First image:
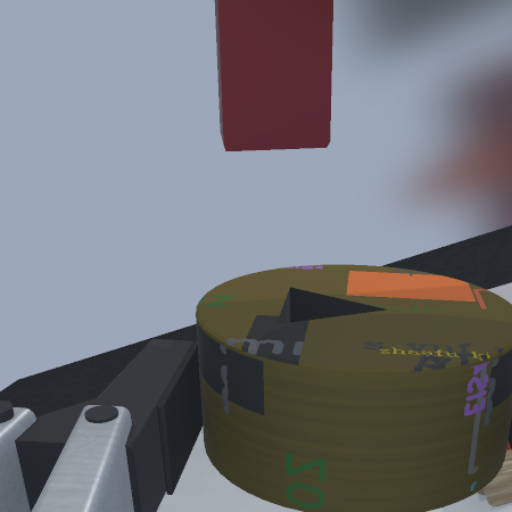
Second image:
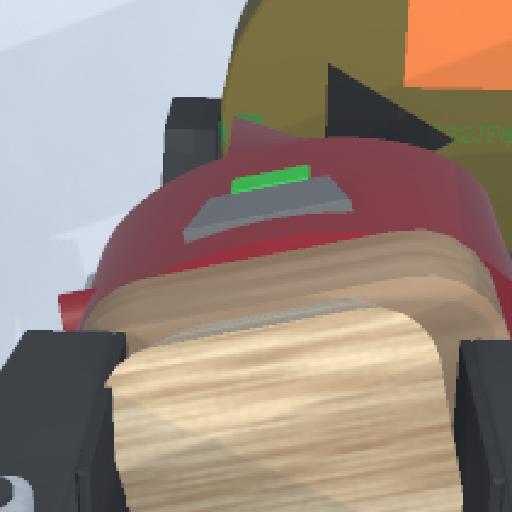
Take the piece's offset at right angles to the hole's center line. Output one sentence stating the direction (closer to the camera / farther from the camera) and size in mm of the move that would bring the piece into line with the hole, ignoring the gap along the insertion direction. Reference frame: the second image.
Move it 2.6 mm farther from the camera.
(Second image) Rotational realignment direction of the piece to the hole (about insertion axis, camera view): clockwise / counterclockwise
clockwise
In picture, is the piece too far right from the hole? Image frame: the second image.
No
